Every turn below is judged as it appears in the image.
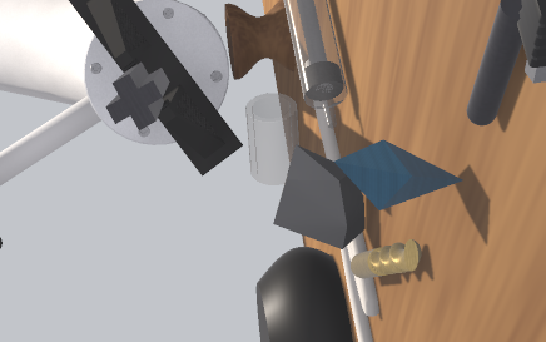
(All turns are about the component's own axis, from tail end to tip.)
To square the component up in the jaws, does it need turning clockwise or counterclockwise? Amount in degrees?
counterclockwise, 8°
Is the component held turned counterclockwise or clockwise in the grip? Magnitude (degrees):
clockwise, 8°
